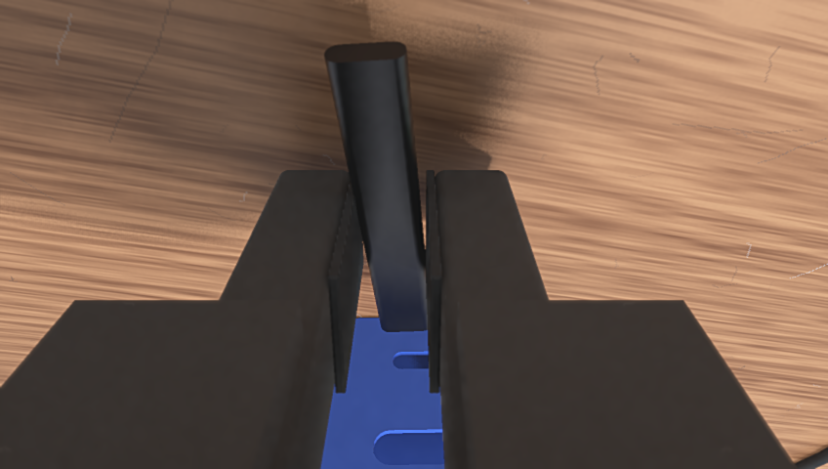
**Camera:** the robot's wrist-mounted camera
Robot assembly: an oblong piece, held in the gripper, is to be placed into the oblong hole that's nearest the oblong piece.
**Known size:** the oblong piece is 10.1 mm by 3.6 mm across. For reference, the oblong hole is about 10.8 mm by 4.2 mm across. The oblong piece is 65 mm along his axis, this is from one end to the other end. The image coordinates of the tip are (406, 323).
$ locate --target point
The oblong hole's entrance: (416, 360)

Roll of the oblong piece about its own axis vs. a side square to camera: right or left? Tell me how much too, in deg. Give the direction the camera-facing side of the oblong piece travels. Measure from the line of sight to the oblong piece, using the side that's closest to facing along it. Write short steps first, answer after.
Across its tip, its midline runs from (380, 324) to (431, 322)
Square to the camera, that would run from (381, 327) to (430, 319)
So it's rolled about 8° left
Answer: left, 8°
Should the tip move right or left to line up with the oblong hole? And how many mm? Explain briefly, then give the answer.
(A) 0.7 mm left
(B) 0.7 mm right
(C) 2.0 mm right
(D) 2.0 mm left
Tip at (406, 323), oblong hole at (416, 360)
Gap along the axis ≈ 18.8 mm
Pushed straight in, it lands at (407, 367)
Its miss has a component of 9.1 px left
Scale that way ≈ 4.53 px/mm
Offset = 9.1 / 4.53 = 2.0 mm
Answer: C
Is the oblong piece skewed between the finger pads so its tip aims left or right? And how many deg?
right, 4°
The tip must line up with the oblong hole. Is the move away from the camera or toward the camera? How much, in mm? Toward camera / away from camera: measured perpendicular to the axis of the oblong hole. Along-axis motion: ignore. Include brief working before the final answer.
Tip at (406, 323), oblong hole at (416, 360)
Gap along the axis ≈ 18.8 mm
Pushed straight in, it lands at (407, 367)
Its miss has a component of 7.5 px toward the camera
Scale that way ≈ 4.1 px/mm
Offset = 7.5 / 4.1 = 1.8 mm
Answer: away, 1.8 mm
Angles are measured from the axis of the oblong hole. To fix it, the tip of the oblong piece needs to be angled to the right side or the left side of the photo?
It needs to be angled to the left side.
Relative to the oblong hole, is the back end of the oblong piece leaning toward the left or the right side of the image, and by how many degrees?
Toward the left side, 3 degrees
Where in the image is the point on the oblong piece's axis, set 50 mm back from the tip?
(378, 139)
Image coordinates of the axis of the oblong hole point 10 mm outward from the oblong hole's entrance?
(416, 337)
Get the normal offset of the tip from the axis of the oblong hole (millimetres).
2.7 mm
